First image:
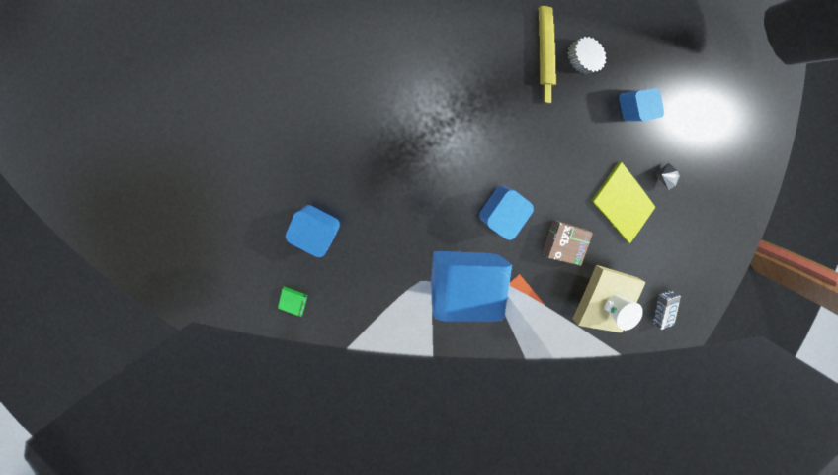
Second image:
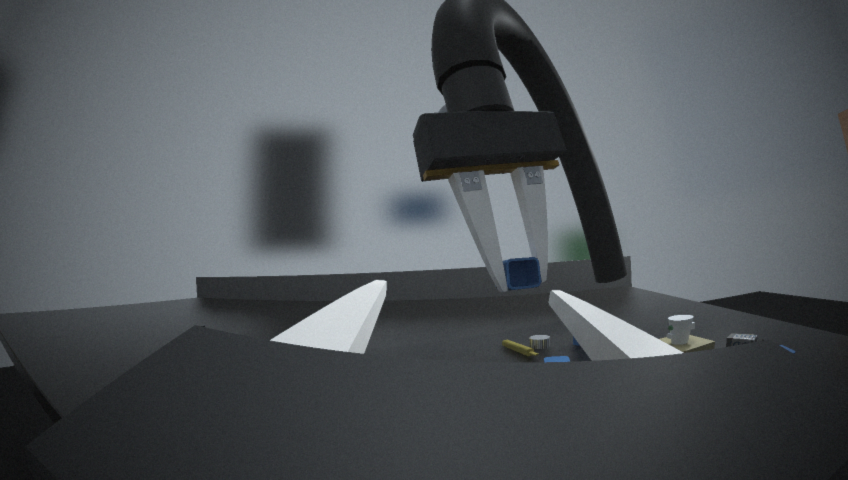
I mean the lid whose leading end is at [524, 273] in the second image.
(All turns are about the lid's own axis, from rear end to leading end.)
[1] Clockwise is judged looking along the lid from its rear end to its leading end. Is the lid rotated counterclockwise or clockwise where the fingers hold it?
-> counterclockwise
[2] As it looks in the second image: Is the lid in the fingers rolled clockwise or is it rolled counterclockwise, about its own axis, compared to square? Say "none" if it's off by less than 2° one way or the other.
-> clockwise
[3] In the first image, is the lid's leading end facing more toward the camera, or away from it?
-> away
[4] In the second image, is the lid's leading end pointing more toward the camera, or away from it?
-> toward
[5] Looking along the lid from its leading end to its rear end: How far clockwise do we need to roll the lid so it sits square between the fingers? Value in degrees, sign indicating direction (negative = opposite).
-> -7
